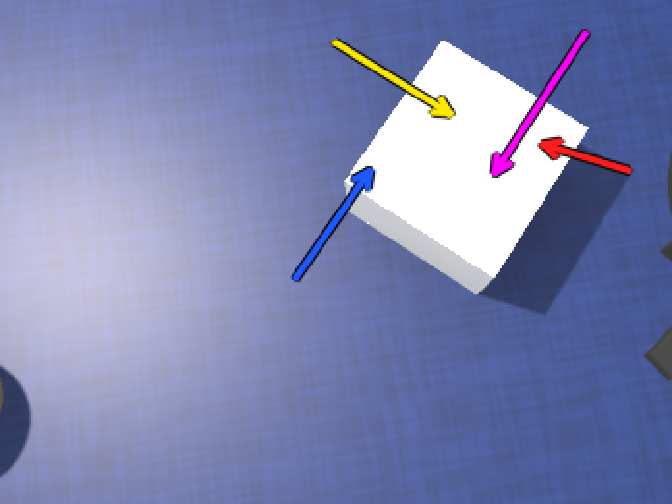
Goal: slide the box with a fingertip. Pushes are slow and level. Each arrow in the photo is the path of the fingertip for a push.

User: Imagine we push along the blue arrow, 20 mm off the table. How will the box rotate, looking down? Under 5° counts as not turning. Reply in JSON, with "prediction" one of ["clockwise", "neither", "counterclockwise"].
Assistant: {"prediction": "clockwise"}
